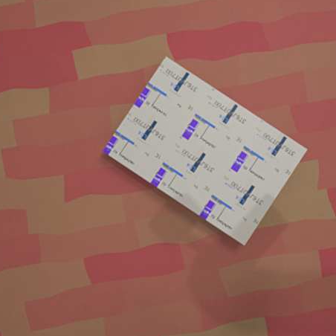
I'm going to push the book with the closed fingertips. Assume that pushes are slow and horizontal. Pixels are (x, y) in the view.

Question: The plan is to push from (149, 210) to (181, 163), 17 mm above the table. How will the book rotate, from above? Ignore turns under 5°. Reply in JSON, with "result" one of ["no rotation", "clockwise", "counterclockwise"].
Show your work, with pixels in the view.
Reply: In the view, it goes mostly up.
The center of mass is at (204, 150).
The push's line passes left of the center of mass.
Pushing up, left of the center of mass, turns it clockwise.
Answer: {"result": "clockwise"}
